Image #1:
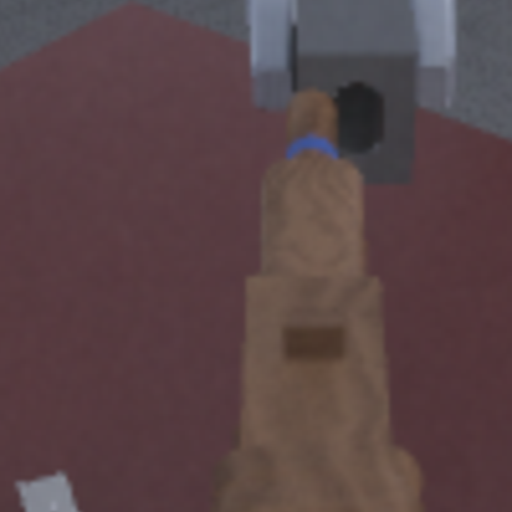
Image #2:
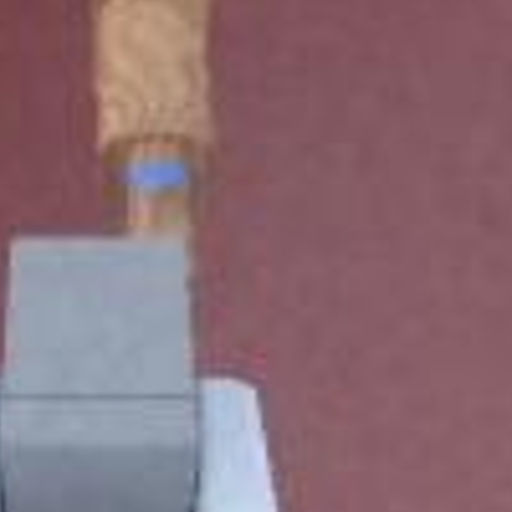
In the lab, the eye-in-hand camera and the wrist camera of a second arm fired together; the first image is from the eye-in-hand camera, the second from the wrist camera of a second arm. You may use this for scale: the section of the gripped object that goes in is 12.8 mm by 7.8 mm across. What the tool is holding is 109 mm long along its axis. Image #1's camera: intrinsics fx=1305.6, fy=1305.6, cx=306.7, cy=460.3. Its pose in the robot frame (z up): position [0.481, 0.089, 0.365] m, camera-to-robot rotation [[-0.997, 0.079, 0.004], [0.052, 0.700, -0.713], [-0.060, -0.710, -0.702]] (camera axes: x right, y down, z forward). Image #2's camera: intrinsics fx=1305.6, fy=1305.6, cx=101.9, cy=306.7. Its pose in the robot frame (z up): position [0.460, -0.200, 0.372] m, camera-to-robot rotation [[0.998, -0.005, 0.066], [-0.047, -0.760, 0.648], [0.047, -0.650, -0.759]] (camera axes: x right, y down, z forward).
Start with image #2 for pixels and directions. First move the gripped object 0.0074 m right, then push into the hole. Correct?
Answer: Not yet. That move goes the wrong way. Shift the gripped object 0.0074 m left. Then guide it straight in.
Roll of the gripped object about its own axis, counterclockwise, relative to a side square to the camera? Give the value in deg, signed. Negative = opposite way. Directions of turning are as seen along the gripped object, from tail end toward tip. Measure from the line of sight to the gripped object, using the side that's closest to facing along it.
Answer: 4
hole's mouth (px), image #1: (356, 121)
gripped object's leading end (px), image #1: (310, 123)
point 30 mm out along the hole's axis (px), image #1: (363, 233)
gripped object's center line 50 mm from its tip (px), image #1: (314, 326)
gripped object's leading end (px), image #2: (161, 300)
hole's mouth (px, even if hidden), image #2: (98, 312)
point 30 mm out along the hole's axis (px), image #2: (98, 145)
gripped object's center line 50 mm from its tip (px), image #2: (150, 45)
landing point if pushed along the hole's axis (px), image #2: (161, 308)
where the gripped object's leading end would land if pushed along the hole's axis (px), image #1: (310, 118)
